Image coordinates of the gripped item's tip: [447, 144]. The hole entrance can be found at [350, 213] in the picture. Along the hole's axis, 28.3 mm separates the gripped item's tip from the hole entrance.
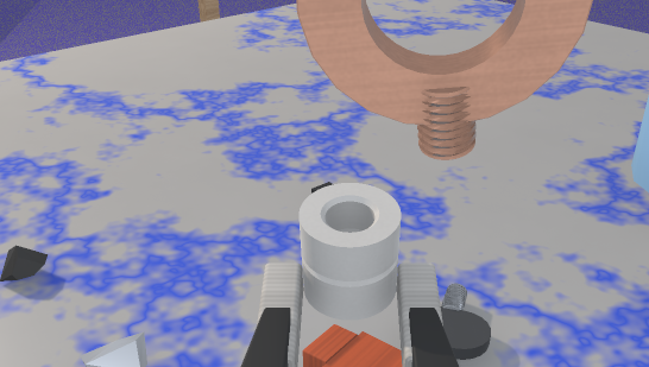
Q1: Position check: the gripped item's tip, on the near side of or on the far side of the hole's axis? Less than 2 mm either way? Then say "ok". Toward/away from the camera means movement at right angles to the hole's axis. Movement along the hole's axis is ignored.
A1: Near side
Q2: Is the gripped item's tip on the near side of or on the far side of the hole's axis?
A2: Near side
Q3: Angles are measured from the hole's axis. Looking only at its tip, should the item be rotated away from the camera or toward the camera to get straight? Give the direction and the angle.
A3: Toward the camera, 2°
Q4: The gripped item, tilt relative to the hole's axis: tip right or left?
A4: Right
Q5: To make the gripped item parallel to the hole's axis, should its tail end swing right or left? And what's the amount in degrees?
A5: 7° right
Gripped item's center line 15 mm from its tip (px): [444, 64]
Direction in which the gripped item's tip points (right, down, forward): [0.13, 0.69, 0.71]
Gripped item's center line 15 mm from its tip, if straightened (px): [456, 62]
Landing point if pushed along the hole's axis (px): [433, 264]
